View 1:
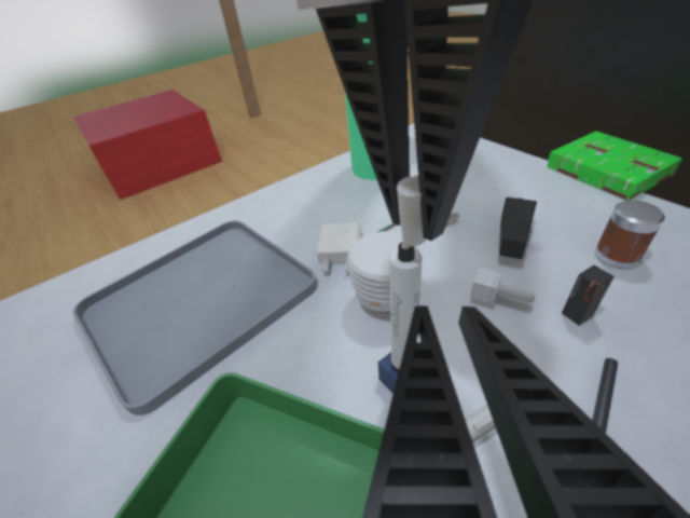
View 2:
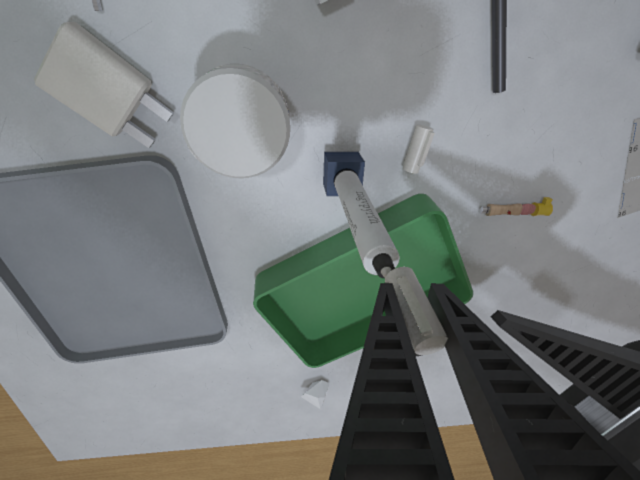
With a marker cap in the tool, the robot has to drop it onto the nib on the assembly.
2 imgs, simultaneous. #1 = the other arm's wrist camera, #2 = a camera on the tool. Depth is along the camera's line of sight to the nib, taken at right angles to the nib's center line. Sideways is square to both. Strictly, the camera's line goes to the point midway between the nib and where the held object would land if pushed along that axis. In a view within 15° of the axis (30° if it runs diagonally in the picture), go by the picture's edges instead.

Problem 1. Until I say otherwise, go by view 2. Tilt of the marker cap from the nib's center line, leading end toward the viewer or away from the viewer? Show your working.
Leading end at [398, 276]
30 mm back along its center line: [429, 341]
If it were straight, that would be at [425, 331]
The difference has a component of 11.6 px away from the viewer
At about 1.91 px/mm, that's 11.6 / 1.91 = 6.1 mm
Its rear end leans asin(6.1 / 30) = 12° that way, so its leading end points toward the viewer
=> Toward
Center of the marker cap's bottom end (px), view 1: [414, 236]
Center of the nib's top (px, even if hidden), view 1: [406, 238]
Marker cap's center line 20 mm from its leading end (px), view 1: [413, 206]
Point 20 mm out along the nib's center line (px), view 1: [407, 203]
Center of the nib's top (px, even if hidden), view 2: [389, 278]
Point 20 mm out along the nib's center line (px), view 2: [404, 312]
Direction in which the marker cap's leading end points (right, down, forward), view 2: [-0.19, -0.67, 0.72]
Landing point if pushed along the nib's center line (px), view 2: [397, 273]
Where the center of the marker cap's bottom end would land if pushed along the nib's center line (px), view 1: [414, 239]
